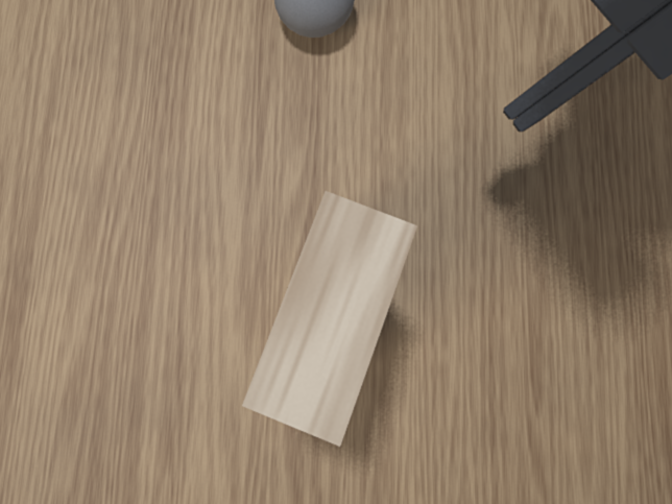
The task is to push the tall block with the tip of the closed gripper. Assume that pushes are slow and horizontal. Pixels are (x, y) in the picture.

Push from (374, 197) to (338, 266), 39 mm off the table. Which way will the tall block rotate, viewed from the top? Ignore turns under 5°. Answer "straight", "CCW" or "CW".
straight
